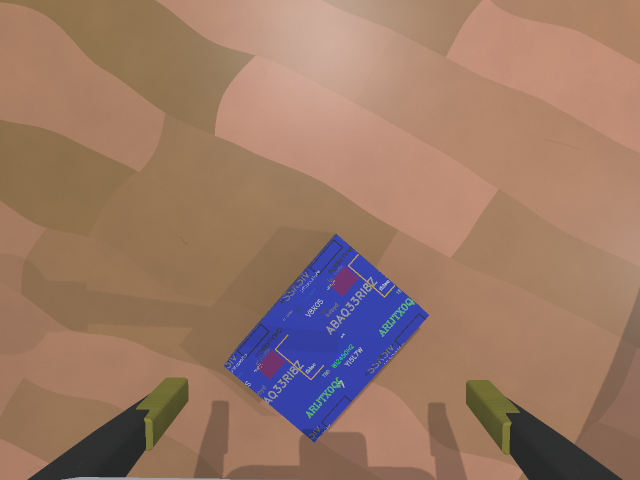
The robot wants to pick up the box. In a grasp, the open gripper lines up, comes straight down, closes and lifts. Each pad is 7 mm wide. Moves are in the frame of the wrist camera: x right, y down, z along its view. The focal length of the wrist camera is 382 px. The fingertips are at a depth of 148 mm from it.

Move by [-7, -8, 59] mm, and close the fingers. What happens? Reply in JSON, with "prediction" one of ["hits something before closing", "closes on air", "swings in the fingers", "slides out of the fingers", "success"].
{"prediction": "success"}

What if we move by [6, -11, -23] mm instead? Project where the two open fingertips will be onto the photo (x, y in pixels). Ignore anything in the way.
[182, 383] and [510, 386]
